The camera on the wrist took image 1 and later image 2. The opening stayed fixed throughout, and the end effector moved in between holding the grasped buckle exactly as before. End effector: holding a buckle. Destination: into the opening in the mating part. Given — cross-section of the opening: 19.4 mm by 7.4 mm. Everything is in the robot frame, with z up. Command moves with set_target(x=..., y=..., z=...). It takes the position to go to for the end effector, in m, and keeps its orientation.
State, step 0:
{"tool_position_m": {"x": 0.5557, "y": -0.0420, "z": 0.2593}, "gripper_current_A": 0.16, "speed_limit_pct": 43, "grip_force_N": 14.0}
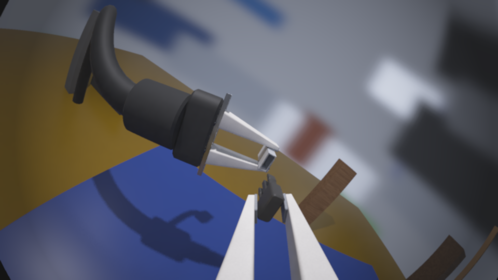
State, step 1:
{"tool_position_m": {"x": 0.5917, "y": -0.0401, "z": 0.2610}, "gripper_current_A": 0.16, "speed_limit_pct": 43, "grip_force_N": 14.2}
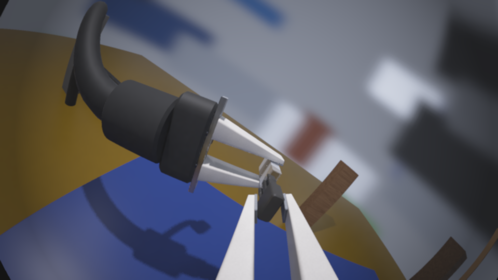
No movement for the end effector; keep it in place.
set_target(x=0.5917, y=-0.0401, z=0.2610)

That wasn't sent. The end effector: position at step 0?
{"x": 0.5557, "y": -0.0420, "z": 0.2593}
